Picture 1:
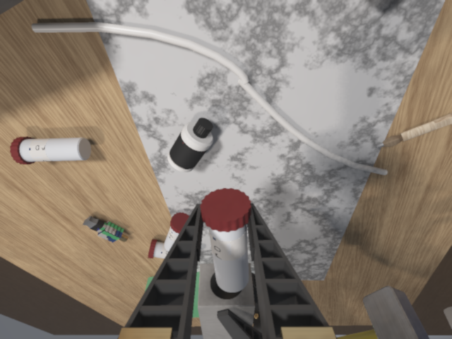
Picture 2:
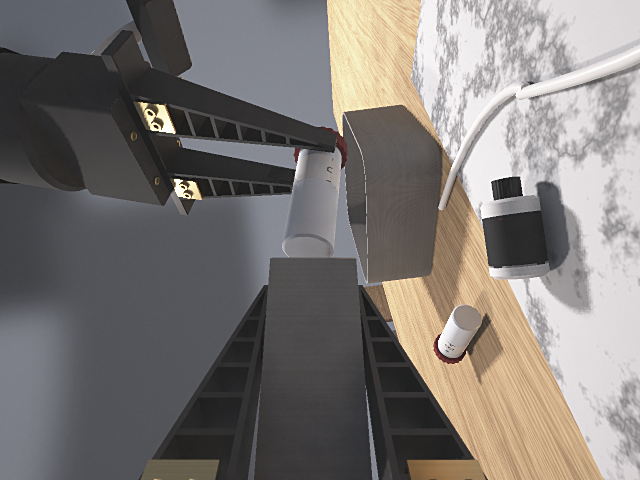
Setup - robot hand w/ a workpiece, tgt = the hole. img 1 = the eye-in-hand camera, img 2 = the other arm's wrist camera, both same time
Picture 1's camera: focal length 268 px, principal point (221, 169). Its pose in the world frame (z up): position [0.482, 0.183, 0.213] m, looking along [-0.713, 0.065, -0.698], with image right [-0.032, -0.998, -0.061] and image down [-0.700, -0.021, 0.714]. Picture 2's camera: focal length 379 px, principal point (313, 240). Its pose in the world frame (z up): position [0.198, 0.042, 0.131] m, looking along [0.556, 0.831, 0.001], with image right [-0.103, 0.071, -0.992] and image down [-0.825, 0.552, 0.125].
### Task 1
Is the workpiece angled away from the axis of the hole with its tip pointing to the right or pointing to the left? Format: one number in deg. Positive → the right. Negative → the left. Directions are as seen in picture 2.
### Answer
-6
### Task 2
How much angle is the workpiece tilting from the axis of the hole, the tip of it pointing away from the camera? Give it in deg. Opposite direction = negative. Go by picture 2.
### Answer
-3
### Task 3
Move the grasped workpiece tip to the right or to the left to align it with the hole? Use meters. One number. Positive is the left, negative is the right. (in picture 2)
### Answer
-0.003
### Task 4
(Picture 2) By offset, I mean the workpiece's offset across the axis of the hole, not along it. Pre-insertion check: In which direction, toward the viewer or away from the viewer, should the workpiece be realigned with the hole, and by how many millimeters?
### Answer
Away from the viewer, 4 mm
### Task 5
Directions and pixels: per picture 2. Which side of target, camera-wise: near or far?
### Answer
Near.
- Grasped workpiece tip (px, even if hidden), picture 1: (232, 278)
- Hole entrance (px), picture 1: (226, 282)
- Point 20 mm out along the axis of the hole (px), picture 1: (226, 268)
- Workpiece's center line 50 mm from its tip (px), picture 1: (227, 229)
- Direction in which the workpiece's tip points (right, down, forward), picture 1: [0.08, 0.83, 0.55]
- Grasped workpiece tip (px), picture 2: (307, 251)
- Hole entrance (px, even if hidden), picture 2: (314, 279)
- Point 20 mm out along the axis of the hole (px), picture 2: (313, 241)
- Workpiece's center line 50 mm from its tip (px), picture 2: (318, 173)
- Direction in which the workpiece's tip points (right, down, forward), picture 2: [-0.10, 0.80, -0.59]
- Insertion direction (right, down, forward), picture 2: [0.00, 0.83, -0.55]
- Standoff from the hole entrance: 0.012 m
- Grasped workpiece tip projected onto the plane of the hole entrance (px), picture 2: (307, 274)
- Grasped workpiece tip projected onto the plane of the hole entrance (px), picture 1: (232, 286)
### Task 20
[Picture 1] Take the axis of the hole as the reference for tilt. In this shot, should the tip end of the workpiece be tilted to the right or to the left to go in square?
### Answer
It should be tilted to the left.
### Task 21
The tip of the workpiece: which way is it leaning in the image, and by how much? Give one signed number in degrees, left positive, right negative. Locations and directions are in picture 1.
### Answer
-3°
